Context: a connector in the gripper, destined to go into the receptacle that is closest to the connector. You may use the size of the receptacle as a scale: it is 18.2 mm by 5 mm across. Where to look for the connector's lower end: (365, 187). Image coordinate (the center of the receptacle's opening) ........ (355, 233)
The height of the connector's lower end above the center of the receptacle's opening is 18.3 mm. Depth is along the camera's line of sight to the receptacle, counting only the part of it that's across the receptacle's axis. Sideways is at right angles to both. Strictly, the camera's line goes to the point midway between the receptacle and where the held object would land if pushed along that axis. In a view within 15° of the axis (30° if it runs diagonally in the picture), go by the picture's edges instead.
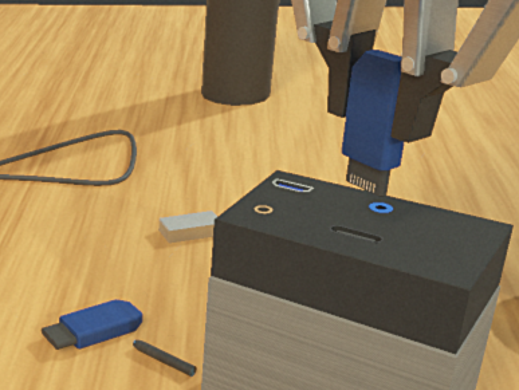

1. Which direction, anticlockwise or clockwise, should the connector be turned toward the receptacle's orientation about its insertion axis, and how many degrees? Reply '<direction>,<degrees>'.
anticlockwise,23.1

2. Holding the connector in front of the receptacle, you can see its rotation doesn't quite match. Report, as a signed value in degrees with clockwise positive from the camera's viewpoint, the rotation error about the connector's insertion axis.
+23.1 degrees

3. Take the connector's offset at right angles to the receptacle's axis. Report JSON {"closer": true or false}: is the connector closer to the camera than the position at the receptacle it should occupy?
{"closer": false}

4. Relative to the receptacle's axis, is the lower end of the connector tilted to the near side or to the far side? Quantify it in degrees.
0.0 deg
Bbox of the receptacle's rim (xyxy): [331, 226, 381, 241]
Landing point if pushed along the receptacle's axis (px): (358, 231)
